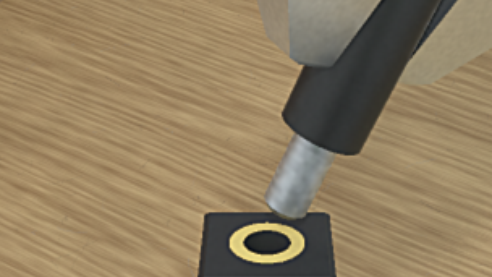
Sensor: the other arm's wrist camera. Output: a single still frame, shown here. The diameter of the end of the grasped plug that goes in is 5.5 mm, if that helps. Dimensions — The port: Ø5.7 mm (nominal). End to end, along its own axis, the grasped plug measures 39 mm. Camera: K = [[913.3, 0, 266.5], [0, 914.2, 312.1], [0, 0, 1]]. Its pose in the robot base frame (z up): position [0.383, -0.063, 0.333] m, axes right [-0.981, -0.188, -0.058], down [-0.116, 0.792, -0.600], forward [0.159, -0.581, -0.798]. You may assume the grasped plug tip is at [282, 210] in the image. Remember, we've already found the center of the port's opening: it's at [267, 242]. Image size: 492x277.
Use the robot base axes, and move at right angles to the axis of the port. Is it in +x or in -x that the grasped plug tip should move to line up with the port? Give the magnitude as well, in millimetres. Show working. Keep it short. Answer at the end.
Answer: Move right ≈ -1.8 mm, along [-0.98, -0.18, -0.06]
Move away from the camera ≈ -2.9 mm, along [0.19, -0.94, -0.29]
x: -1.8 × -0.98 + -2.9 × 0.19 = 1.2 mm
So: +x, 1.2 mm
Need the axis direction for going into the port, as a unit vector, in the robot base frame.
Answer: [0.00, 0.30, -0.95]
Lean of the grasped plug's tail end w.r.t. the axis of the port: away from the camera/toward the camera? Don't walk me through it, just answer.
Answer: Away
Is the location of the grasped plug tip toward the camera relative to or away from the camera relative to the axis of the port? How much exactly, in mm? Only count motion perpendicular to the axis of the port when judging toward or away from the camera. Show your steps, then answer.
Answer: Tip at [282, 210], port at [267, 242]
Gap along the axis ≈ 2.7 mm
Pushed straight in, it lands at [282, 230]
Its miss has a component of 12.7 px away from the camera
Scale that way ≈ 4.33 px/mm
Offset = 12.7 / 4.33 = 2.9 mm
So: Away, 2.9 mm
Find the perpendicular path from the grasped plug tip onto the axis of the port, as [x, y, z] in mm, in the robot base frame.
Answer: [1.2, 3.1, 1.0]
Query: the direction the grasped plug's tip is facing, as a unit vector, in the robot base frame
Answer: [0.39, 0.38, -0.84]
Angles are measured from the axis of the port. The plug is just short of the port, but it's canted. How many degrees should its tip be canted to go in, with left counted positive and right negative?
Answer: -24°
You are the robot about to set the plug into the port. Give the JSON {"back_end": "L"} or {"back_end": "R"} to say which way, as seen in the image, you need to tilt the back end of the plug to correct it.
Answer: {"back_end": "L"}
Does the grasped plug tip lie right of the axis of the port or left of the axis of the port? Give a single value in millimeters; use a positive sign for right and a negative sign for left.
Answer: 1.8
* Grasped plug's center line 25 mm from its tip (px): [378, 17]
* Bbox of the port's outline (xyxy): [243, 230, 290, 255]
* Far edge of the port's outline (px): [267, 230]
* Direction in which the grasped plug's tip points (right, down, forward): [-0.40, 0.76, 0.51]
